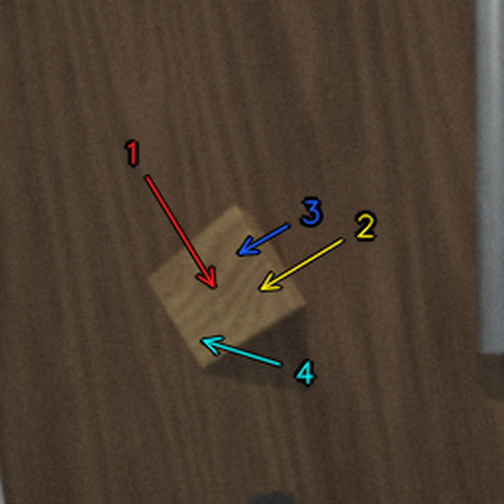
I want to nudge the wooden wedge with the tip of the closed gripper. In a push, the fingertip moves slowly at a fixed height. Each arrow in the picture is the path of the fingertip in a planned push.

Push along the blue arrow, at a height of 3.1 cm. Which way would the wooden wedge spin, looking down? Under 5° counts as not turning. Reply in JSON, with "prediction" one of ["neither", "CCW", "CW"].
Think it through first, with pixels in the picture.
The push goes from (287, 225) to (240, 252).
In the picture, it goes mostly left.
The center of mass is at (236, 282). Projected to the push's height, it's at (226, 281).
The push's line passes above the center of mass.
Pushing left, above the center of mass, turns it counterclockwise.
Answer: {"prediction": "CCW"}
